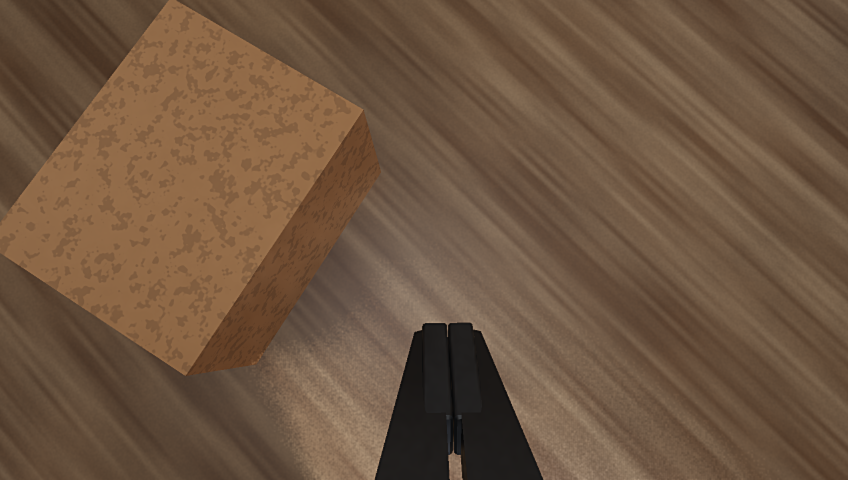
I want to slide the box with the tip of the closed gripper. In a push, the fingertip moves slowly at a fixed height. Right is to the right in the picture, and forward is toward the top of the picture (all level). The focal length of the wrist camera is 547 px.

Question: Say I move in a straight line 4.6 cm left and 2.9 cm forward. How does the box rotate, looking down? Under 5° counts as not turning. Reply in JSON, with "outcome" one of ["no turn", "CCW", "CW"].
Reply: {"outcome": "no turn"}

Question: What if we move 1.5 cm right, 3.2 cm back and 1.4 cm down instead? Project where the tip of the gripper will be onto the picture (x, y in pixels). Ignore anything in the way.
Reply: [509, 474]
